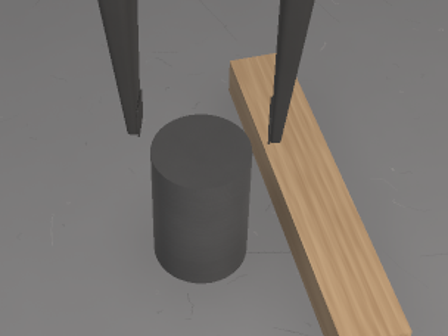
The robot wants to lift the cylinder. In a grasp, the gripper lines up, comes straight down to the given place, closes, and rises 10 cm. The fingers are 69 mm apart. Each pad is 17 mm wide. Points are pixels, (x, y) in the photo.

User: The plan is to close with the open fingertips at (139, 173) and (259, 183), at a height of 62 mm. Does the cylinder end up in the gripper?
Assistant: Yes.
